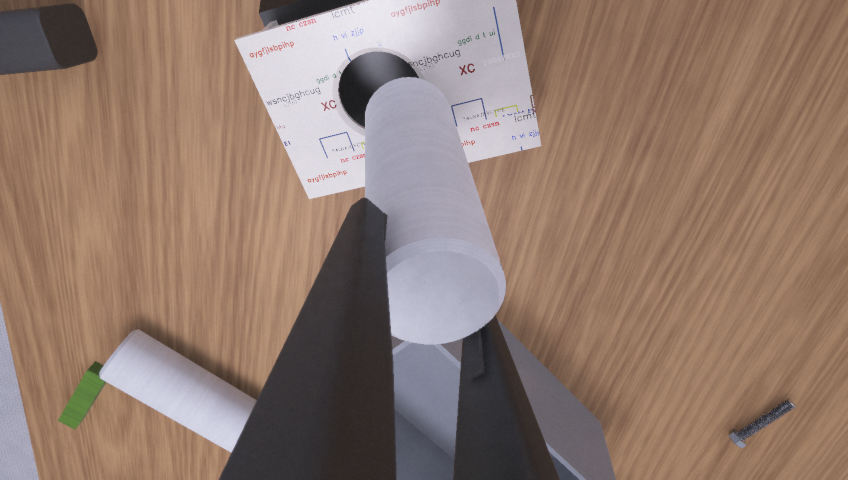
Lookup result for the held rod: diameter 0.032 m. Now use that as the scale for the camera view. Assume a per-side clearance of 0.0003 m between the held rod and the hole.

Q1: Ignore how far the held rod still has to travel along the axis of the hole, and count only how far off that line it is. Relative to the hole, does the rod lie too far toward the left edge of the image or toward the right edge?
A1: It lies too far toward the right edge.
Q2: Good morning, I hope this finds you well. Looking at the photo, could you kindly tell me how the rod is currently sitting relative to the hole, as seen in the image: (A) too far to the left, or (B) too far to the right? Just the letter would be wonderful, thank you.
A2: B
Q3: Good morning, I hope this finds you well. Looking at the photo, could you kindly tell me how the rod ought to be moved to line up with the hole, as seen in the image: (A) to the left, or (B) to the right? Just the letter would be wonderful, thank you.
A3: A
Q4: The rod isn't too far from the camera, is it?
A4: Yes, it is.
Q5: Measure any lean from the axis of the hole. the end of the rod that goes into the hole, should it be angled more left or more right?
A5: right
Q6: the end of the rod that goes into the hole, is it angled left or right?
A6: left
